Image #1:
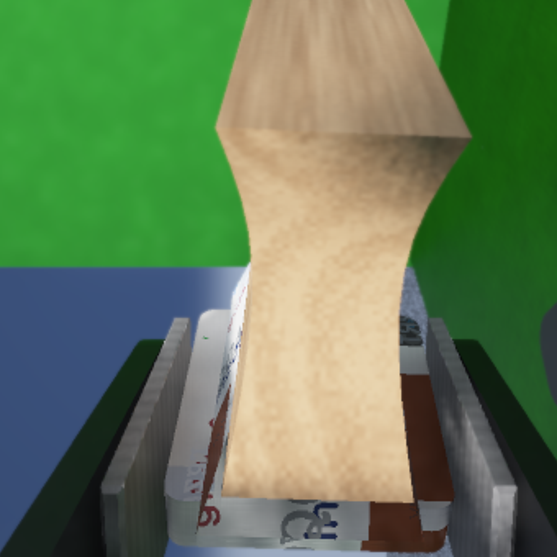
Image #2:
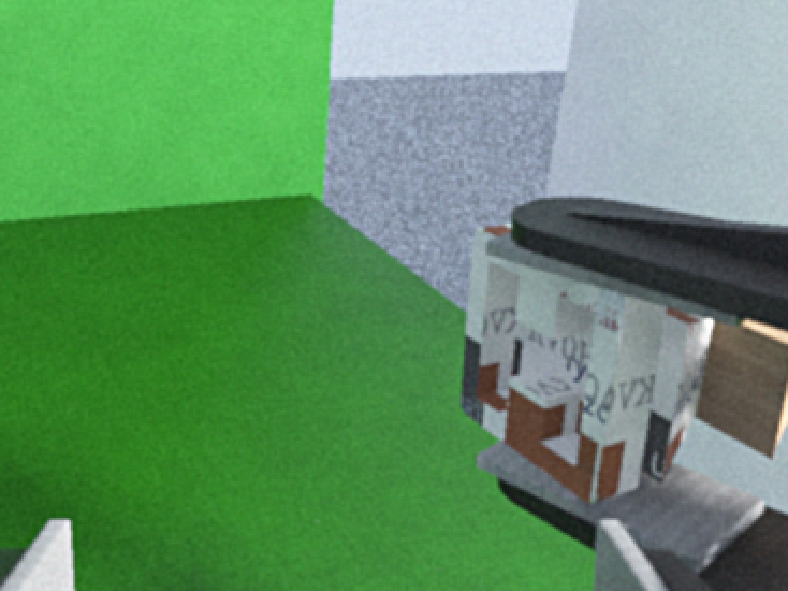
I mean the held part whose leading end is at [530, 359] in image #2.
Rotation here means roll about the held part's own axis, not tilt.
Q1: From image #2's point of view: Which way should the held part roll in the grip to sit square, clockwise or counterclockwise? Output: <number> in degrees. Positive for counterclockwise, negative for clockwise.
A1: 0

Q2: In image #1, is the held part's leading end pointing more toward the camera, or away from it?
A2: Away
